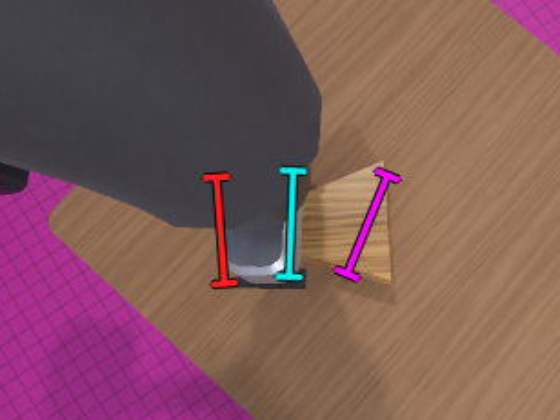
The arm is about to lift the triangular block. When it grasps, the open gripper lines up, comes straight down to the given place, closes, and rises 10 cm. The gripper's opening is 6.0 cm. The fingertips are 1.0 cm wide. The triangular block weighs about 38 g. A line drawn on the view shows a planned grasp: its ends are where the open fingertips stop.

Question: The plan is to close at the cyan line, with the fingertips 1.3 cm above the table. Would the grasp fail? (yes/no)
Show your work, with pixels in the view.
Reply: Open fingertips: (289, 276) and (293, 170)
Way in: clear.
The fingers overlap it by 0.8 cm from their tips.
Width at the pads: 3.0 cm
Once gripped, the pads press on it about 20° from head-on.
Weight: about 38 g
Center of mass: (332, 227), 2.2 cm horizontally from the middle of where it's gripped
The pads can hold that.
Answer: no
